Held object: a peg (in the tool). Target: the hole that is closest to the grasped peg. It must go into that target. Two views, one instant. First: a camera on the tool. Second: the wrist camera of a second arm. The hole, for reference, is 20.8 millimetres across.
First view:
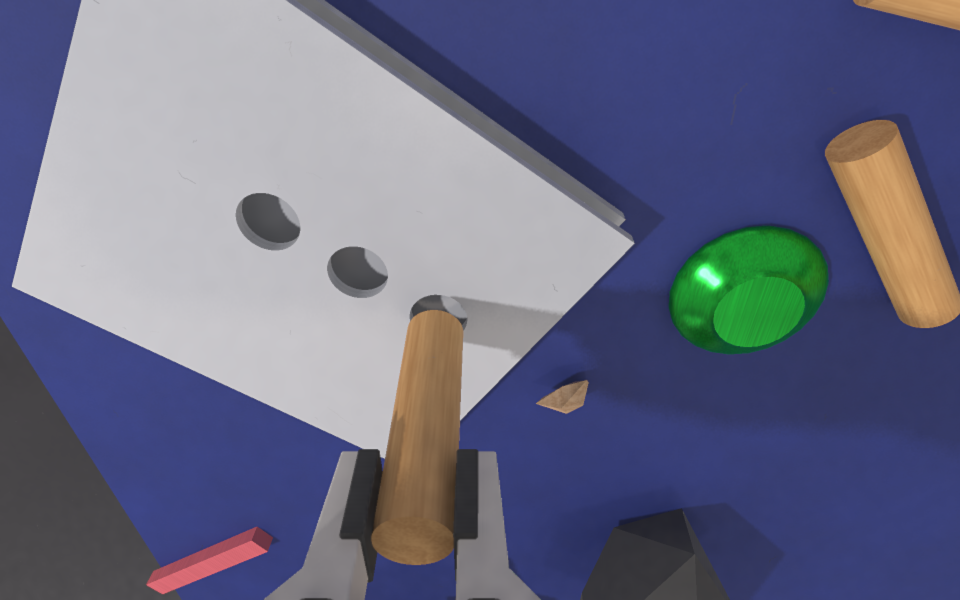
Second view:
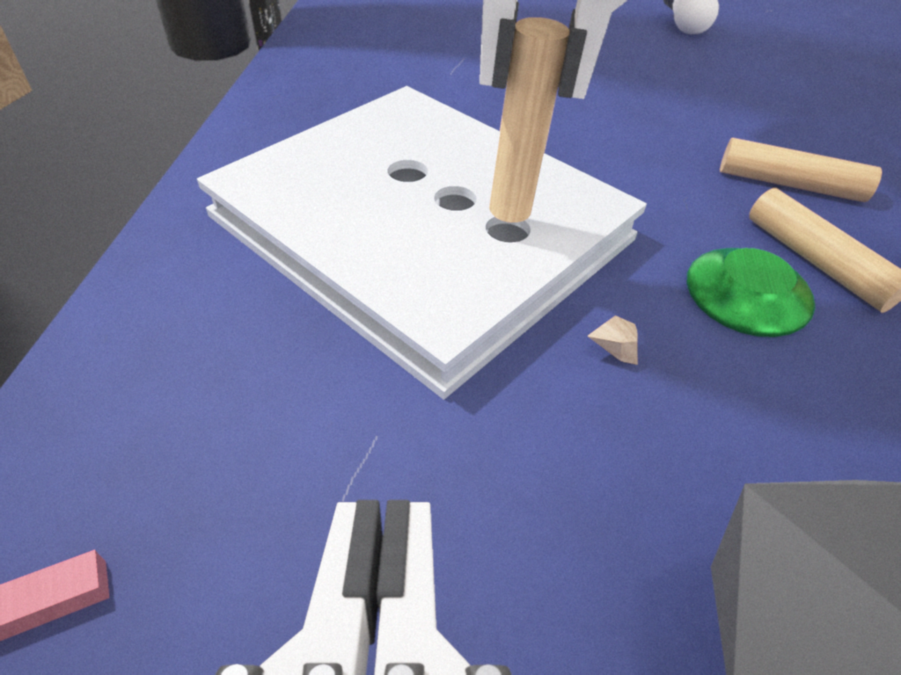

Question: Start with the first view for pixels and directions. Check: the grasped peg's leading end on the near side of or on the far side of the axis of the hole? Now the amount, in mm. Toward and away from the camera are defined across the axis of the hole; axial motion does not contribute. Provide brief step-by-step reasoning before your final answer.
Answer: The first view: leading end at (435, 332), hole at (438, 318)
The second view: leading end at (510, 209), hole at (507, 228)
Let g be the gap along the axis, d the offset away from the first view's camera, and s the offset to the right in the first view
s ≈ -0.2 mm
In the first view it looks 4.9 mm out along the axis: 0.6 g + 0.8 d = 4.9
In the second view it looks 8.6 mm out along the axis: 0.8 g - 0.6 d - 0.11 s = 8.6
Solving: g = 9.8 mm, d = -1.2 mm
Answer: 1.2 mm to the near side
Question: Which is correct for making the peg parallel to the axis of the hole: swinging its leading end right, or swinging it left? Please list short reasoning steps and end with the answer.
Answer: Leading end at (435, 332)
50 mm back along its center line: (423, 447)
If it were straight, that would be at (415, 447)
The difference has a component of 7.2 px right
At about 3.72 px/mm, that's 7.2 / 3.72 = 1.9 mm
Its tail end leans asin(1.9 / 50) = 2° that way, so its leading end points left
Answer: right
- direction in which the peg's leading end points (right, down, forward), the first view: [0.00, -0.57, 0.82]
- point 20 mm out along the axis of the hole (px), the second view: (512, 191)
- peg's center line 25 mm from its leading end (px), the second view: (519, 159)
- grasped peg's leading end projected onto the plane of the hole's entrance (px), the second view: (508, 226)
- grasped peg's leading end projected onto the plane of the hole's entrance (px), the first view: (438, 315)
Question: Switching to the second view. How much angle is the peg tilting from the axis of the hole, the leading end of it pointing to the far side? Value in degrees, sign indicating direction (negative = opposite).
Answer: 0
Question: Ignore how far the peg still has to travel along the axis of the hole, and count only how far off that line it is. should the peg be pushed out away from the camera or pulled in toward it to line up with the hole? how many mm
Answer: pulled in toward the camera, 1.3 mm
